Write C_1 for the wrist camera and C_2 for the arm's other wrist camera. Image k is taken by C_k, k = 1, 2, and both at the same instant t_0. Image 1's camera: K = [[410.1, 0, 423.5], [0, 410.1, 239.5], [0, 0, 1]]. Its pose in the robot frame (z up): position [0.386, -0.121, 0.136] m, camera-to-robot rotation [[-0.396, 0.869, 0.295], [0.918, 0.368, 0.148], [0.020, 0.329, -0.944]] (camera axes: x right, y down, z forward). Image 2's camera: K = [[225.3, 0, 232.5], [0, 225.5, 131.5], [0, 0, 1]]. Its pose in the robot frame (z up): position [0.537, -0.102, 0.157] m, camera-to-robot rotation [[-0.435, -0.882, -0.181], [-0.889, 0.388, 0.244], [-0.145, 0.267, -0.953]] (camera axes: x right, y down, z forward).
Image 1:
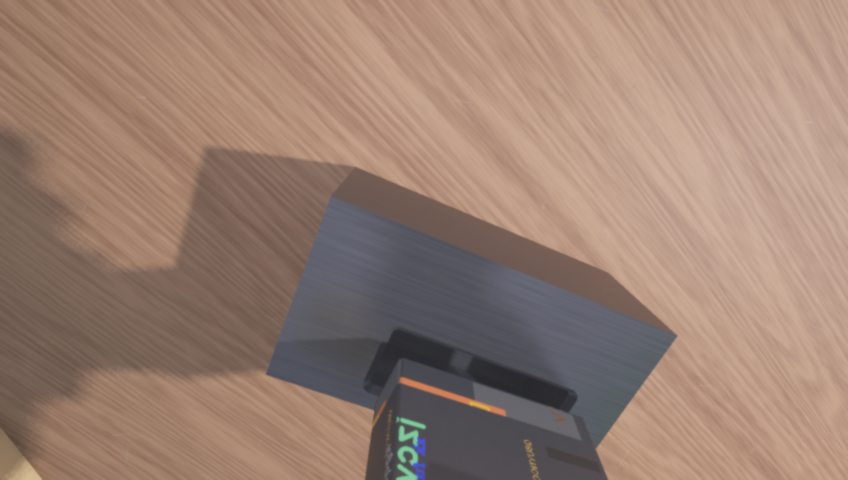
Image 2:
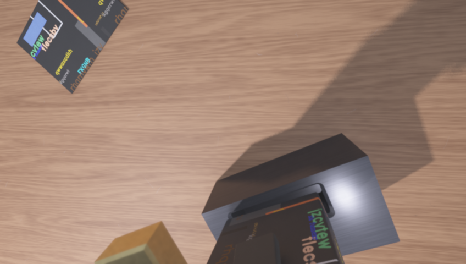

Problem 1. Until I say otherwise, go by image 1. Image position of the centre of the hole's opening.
[471, 391]
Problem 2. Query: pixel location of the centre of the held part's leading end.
[480, 411]
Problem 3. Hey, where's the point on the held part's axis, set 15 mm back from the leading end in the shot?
[487, 460]
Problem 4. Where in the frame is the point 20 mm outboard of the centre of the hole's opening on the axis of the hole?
[481, 445]
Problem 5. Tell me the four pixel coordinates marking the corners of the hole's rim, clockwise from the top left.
[394, 331], [572, 396], [540, 445], [368, 387]
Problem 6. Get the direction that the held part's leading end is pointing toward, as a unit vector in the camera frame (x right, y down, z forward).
[0.00, -0.45, 0.89]
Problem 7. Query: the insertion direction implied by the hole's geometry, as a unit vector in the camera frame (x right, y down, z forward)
[-0.02, -0.33, 0.94]
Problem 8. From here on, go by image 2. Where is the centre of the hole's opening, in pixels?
[279, 214]
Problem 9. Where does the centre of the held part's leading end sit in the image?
[275, 221]
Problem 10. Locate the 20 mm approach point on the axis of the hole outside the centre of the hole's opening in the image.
[281, 238]
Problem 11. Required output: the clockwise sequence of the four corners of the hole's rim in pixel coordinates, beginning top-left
[229, 215], [319, 185], [332, 214], [243, 240]
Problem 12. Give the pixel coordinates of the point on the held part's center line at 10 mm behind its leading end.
[274, 231]
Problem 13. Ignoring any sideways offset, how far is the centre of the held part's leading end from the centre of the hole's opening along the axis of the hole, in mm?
6.4 mm
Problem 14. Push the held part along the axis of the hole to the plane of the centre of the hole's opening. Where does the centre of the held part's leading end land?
[275, 214]
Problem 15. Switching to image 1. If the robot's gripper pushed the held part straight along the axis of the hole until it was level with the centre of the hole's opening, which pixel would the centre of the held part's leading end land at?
[477, 396]
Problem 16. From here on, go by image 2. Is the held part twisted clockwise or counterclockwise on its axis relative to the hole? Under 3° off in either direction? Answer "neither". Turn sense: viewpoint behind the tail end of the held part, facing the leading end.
neither
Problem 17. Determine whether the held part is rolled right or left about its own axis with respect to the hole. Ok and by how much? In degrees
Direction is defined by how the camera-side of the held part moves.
0°
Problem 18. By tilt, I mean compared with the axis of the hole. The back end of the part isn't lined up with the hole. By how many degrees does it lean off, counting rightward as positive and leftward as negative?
-4°
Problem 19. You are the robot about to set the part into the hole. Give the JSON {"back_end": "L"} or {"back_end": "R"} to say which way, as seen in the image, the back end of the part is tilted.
{"back_end": "L"}
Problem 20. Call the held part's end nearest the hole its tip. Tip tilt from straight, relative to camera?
6° away from the camera.
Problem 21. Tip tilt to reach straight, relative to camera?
6° toward the camera.
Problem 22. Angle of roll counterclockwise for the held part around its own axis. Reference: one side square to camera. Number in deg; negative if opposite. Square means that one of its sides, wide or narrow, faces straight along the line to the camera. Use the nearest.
27
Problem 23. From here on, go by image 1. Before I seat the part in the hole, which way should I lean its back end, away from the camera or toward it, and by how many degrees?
Toward the camera, by 7 degrees.
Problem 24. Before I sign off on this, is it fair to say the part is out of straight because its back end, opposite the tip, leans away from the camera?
Yes
